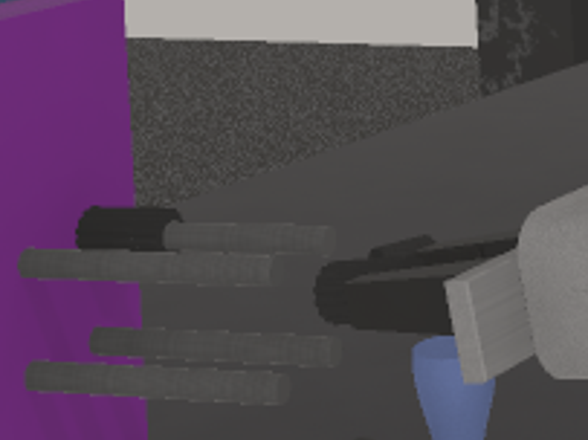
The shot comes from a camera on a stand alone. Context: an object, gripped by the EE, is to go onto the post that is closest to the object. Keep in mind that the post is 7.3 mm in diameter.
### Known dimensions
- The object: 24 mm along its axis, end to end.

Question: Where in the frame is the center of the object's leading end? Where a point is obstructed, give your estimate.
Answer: (334, 293)
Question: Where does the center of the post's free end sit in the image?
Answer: (277, 271)
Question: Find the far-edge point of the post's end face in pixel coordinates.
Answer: (284, 271)
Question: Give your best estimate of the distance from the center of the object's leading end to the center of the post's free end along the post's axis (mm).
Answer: 14.9 mm
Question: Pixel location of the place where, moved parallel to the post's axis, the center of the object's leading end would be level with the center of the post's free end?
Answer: (278, 290)
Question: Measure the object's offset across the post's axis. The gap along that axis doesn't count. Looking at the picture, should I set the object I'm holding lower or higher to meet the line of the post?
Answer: higher
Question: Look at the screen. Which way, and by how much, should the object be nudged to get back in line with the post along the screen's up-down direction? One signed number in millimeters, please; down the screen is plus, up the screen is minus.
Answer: -4.5 mm
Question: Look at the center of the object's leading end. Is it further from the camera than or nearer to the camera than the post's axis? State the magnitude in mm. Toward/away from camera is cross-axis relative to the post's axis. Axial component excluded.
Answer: Further, 1.4 mm
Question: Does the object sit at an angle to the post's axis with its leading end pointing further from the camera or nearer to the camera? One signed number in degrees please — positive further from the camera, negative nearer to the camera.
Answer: 16.1
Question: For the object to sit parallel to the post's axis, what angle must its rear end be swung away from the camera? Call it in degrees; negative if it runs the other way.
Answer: 16.1
